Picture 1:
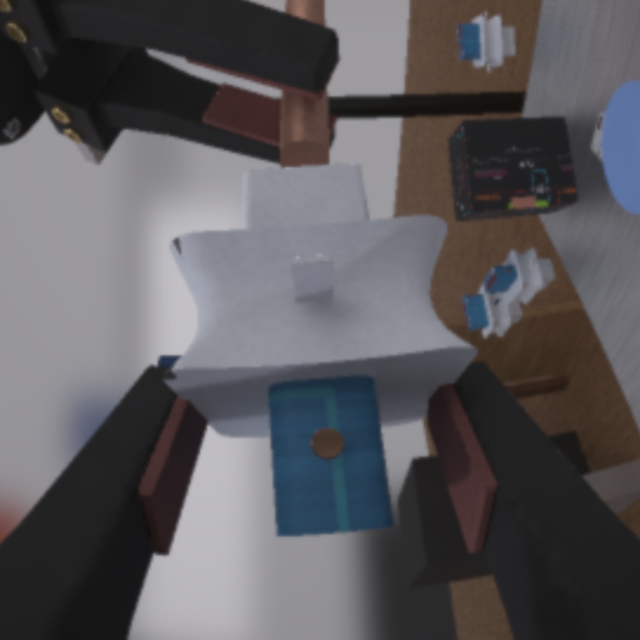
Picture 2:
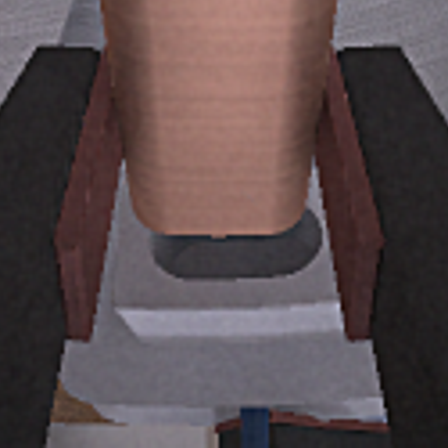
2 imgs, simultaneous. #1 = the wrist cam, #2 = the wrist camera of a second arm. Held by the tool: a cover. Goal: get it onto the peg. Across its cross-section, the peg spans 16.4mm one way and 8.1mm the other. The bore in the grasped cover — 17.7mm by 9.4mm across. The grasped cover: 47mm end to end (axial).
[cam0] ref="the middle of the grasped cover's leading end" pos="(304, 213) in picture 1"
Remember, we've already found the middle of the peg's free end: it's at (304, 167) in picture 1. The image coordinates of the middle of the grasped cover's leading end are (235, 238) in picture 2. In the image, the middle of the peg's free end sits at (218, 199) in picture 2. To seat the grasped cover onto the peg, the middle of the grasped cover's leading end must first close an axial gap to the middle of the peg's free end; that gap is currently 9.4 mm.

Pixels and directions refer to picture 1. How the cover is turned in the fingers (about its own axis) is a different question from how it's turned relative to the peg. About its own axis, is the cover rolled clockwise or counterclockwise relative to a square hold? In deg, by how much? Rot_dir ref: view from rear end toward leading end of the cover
counterclockwise, 1°
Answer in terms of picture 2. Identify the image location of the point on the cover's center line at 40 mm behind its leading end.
(260, 330)
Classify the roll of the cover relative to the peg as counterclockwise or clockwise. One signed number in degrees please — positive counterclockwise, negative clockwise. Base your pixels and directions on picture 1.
0
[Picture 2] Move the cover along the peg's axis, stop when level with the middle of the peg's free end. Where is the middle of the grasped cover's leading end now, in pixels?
(236, 199)
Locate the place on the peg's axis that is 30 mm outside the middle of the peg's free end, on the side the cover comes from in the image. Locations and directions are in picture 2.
(218, 304)
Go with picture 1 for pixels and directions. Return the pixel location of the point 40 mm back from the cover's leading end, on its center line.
(328, 477)
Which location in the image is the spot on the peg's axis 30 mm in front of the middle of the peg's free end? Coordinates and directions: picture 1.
(305, 345)
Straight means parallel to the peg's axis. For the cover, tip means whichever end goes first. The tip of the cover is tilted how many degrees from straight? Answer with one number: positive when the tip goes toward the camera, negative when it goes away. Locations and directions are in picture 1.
-6°
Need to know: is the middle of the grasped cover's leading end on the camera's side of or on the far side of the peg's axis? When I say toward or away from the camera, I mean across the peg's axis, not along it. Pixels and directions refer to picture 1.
camera's side
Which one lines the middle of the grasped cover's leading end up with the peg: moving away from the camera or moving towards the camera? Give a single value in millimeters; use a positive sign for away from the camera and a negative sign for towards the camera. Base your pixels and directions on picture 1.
1.7
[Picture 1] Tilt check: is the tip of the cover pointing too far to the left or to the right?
left
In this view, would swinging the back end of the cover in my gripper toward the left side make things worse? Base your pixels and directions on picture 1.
No
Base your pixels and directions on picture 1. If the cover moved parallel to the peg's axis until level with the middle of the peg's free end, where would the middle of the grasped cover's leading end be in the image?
(304, 162)
